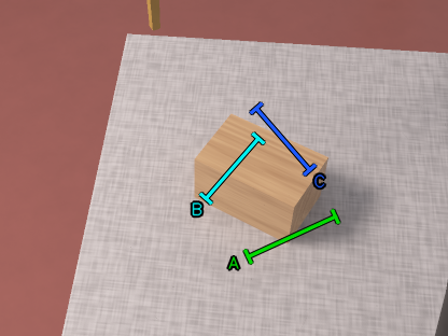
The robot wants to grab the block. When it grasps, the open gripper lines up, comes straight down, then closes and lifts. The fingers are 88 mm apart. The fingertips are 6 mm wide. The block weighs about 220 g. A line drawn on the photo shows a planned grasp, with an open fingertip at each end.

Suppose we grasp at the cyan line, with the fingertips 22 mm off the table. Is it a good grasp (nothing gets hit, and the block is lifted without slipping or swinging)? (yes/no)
yes
